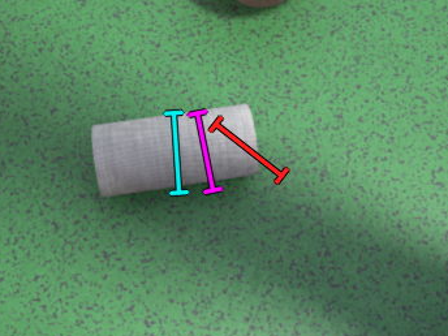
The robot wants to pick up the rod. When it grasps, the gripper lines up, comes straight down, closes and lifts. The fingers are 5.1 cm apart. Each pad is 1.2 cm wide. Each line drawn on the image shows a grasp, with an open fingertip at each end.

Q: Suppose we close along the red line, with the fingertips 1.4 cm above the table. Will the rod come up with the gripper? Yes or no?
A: No
